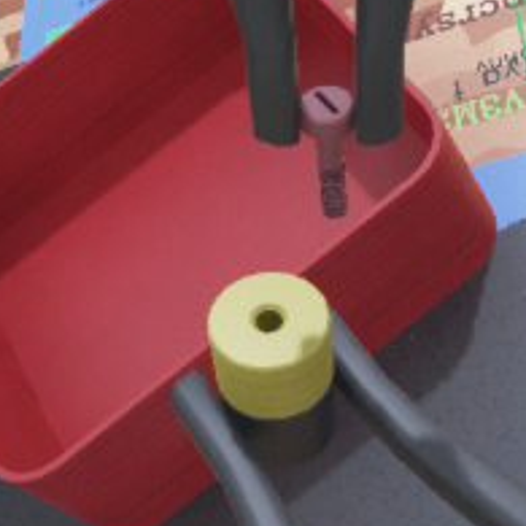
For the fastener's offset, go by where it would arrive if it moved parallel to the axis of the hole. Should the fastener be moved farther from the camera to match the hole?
No

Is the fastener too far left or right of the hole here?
right
